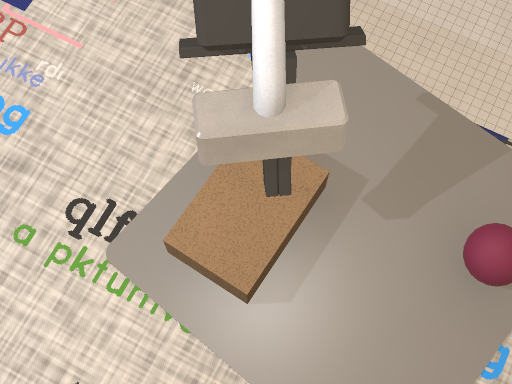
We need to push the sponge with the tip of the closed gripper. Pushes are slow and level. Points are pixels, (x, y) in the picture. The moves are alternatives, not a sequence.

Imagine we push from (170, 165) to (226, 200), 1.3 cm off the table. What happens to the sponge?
It slides along with almost no turn.

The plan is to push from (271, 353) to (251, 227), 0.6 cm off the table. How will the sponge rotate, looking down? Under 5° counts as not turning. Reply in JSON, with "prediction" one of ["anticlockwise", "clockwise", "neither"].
{"prediction": "clockwise"}

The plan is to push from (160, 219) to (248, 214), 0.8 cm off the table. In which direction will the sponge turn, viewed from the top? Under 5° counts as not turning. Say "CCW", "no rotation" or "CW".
CCW
